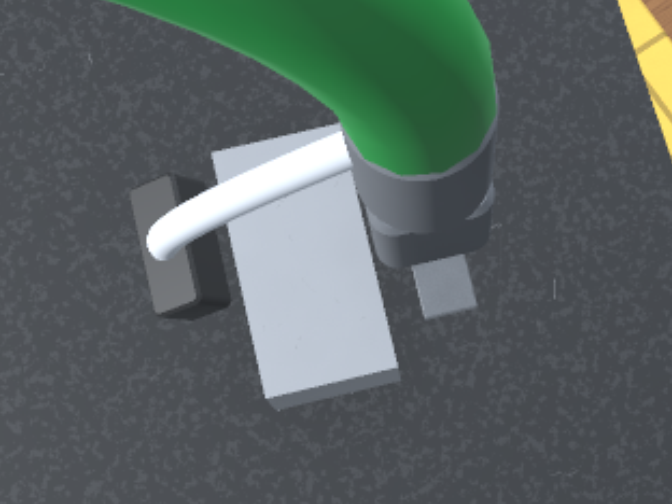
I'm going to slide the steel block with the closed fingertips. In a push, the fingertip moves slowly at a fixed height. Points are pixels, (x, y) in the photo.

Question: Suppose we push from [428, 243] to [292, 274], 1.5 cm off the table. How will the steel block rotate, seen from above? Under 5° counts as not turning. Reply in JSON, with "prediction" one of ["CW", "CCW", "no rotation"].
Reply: {"prediction": "no rotation"}
